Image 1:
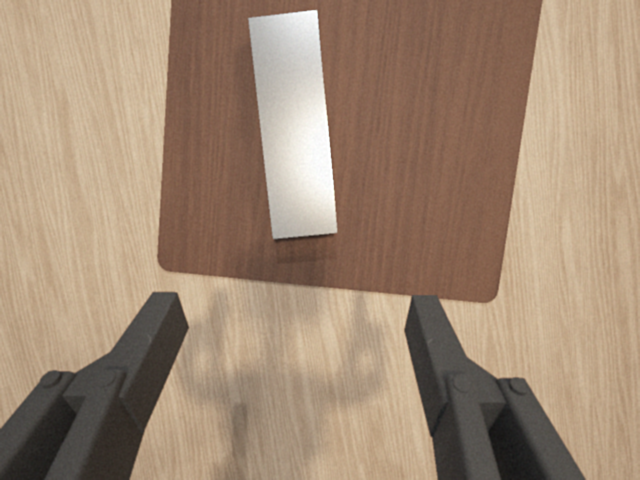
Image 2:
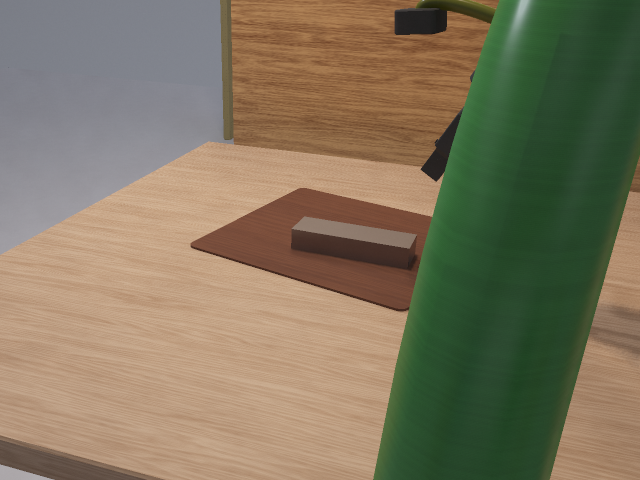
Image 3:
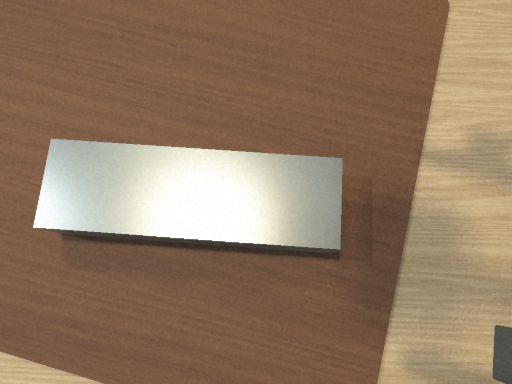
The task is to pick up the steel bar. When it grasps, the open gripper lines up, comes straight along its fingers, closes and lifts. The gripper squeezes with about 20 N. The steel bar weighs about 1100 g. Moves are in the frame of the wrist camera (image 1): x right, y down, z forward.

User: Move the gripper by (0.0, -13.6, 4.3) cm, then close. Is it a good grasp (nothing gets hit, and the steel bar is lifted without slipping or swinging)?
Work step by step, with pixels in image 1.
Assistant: Open fingertips: (219, 23) and (385, 24)
Their height above the table: 6.3 cm
Way in: clear.
Between the pads: nothing. They close 3.9 cm short of it.
Answer: No.
